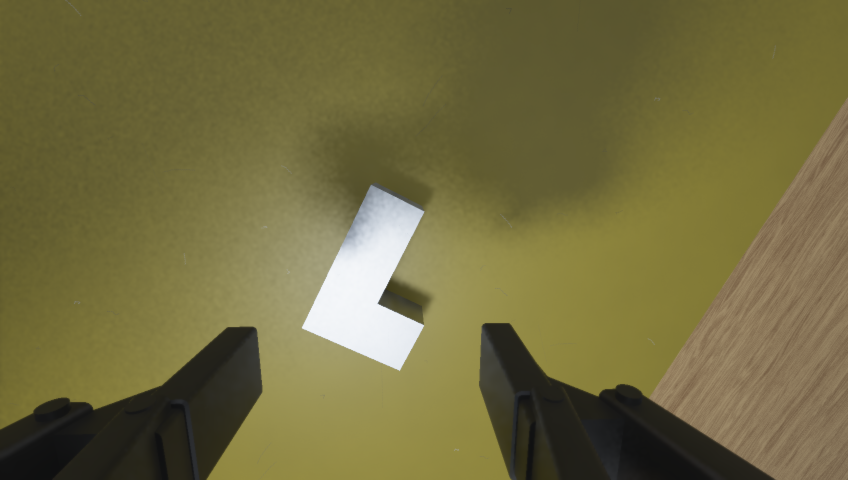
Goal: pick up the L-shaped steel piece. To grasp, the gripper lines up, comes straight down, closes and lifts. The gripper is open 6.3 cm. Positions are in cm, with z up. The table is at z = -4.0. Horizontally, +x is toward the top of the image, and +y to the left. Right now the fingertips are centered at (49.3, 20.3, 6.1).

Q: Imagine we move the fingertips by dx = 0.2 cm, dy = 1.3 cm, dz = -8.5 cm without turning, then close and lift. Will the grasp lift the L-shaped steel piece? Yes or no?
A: Yes
